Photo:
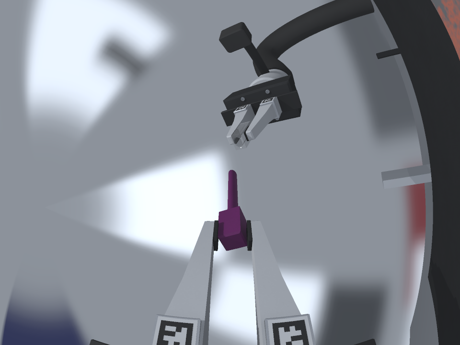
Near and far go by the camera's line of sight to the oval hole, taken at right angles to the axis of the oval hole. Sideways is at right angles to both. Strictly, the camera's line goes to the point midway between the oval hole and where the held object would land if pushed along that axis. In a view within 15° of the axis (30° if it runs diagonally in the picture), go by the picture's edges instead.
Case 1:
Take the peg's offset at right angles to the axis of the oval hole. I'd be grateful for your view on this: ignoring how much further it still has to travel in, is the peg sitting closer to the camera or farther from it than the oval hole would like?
farther
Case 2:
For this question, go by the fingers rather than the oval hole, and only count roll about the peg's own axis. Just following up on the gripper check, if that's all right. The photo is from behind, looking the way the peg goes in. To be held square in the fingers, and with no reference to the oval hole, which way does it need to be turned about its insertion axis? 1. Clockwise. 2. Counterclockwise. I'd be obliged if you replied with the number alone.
1
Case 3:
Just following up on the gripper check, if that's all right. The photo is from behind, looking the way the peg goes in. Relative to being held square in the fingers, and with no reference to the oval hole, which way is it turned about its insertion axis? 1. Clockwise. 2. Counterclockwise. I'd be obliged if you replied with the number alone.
2
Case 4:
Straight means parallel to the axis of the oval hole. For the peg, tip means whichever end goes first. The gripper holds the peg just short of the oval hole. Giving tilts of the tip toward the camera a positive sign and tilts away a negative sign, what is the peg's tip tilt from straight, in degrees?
-16°
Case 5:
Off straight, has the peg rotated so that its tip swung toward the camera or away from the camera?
Away from the camera
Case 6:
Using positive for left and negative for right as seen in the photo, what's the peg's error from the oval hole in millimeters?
-10 mm
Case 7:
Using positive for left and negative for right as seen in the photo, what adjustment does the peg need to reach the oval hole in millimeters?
+10 mm
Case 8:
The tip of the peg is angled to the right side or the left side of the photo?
It is angled to the left side.
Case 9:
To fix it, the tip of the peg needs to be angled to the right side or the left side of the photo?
It needs to be angled to the right side.
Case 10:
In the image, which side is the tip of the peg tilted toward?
Left
